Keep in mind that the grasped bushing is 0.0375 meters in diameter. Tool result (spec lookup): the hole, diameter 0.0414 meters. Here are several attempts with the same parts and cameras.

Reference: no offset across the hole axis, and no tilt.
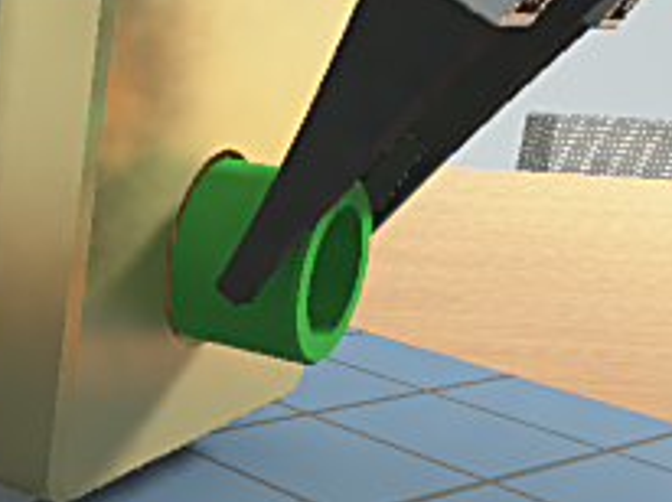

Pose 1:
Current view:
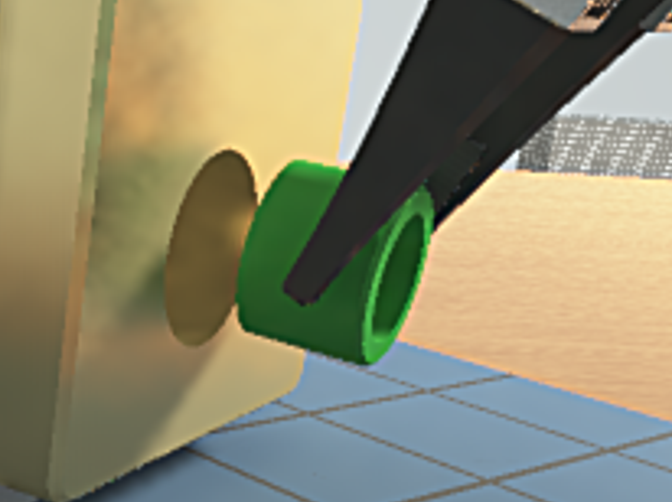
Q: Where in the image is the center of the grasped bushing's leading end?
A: [275, 247]

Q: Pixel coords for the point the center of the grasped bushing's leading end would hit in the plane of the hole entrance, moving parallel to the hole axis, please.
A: [239, 240]

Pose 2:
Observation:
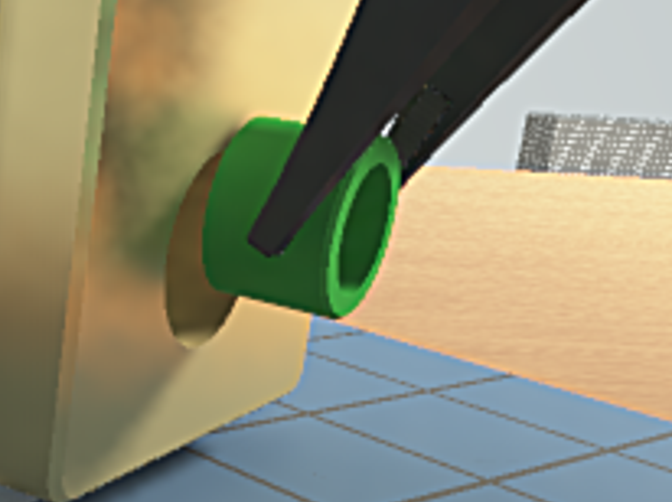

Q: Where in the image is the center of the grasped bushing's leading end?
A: [243, 205]

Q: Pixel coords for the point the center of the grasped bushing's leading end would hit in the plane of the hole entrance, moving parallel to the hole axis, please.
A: [239, 204]
